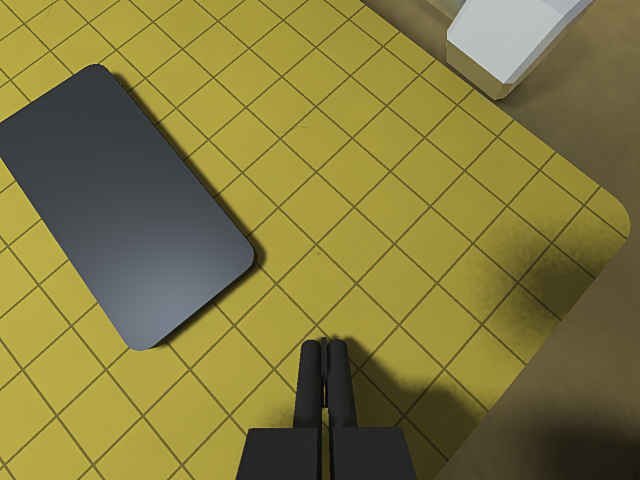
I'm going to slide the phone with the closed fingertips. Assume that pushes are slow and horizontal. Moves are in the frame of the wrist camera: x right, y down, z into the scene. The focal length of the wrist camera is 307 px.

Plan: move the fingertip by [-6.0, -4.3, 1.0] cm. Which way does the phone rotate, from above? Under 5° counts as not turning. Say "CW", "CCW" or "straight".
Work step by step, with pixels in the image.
The push goes from [324, 354] to [195, 253].
In the image, it goes mostly left.
The center of mass is at [121, 195].
The push's line passes through the center of mass.
Pushing left, through the center of mass, slides it with almost no turn.
Answer: straight
